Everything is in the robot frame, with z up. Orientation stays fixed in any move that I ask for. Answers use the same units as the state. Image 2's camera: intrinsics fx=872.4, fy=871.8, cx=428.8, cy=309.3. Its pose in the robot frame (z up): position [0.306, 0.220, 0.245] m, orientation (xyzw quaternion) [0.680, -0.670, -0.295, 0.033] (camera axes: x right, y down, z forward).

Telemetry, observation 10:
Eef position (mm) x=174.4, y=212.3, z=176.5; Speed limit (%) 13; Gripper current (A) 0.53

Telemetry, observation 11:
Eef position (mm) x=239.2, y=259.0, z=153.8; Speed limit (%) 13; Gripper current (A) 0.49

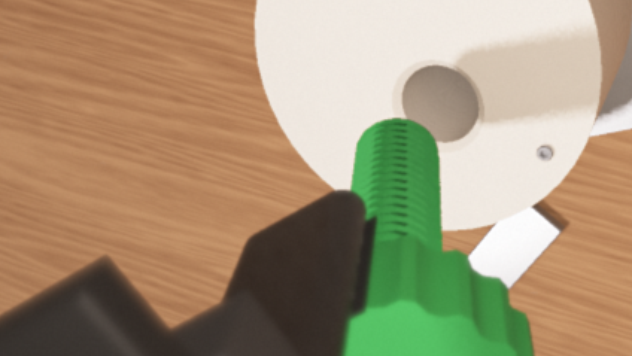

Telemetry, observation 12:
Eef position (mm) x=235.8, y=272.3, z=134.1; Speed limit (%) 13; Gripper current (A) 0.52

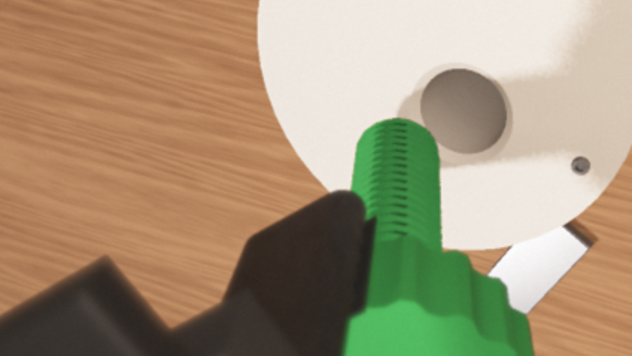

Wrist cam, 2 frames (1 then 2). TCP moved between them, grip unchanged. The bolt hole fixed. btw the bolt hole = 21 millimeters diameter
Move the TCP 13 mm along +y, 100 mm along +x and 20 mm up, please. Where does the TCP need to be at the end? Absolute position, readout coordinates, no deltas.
x=335.8, y=285.3, z=154.1
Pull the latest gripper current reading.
0.52 A
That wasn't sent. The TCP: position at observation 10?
x=174.4, y=212.3, z=176.5
